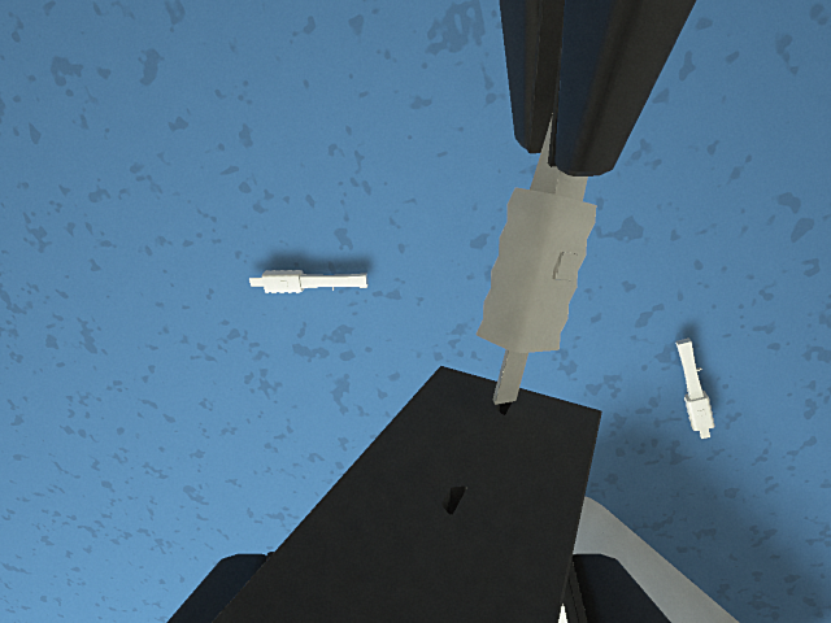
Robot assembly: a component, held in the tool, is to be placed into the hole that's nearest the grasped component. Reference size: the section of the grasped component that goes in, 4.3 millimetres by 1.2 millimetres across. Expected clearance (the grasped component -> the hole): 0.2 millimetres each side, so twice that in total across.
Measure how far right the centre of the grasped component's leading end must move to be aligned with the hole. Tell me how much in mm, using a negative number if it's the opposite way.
0.3
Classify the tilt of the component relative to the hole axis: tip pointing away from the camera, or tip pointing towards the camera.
towards
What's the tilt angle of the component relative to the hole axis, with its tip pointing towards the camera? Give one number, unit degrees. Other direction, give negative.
10
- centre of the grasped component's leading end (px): [502, 400]
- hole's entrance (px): [504, 405]
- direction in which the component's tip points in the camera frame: [-0.20, 0.95, 0.23]
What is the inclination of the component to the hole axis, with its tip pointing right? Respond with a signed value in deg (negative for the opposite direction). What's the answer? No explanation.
-4
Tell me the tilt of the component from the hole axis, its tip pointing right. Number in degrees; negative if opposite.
-4
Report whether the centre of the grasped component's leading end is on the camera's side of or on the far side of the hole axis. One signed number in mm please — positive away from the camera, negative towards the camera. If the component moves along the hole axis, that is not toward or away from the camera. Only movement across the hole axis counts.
-1.9
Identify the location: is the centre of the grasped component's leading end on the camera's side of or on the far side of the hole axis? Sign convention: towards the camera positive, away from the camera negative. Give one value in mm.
1.9
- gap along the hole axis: 1.8 mm
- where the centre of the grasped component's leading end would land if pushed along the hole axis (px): [500, 412]
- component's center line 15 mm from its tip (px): [532, 288]
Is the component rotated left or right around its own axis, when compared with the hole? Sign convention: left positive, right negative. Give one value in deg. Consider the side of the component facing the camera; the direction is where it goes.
27
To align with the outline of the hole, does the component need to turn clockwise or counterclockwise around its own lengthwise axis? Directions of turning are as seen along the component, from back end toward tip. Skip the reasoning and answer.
counterclockwise
